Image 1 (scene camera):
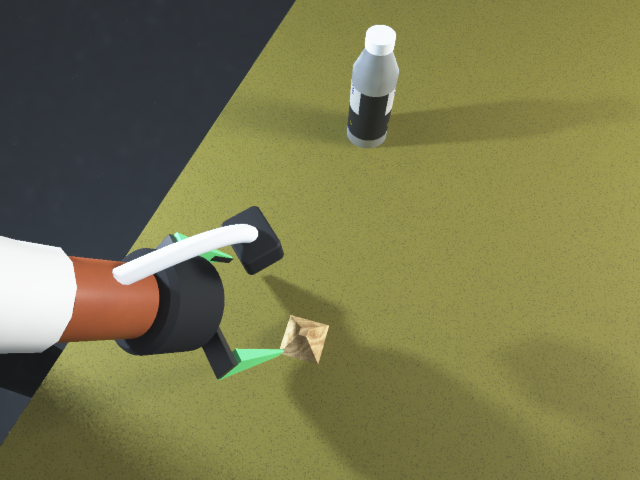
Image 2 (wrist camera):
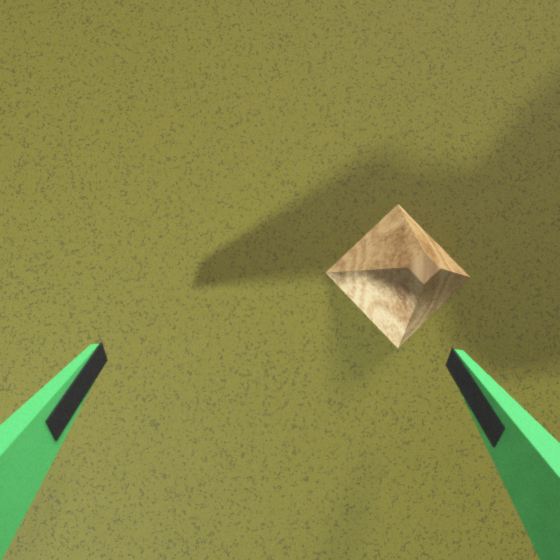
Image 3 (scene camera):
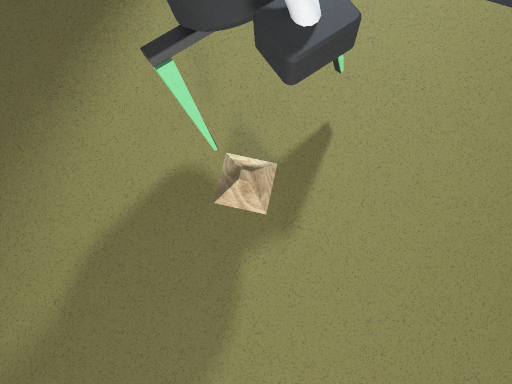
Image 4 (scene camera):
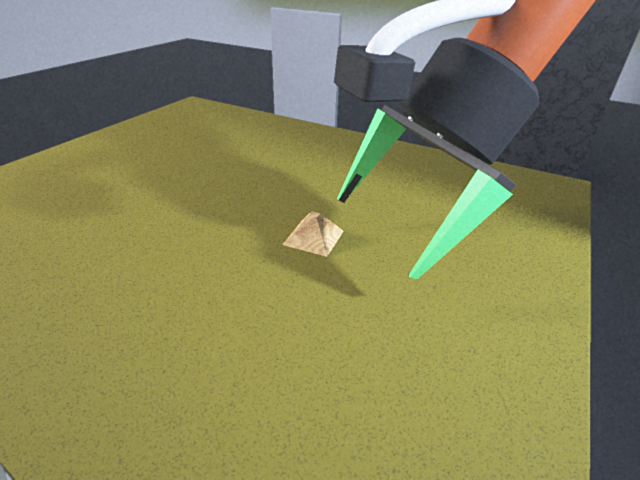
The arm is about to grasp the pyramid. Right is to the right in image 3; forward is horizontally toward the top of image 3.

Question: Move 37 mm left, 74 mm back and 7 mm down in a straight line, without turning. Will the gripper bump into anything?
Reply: No.
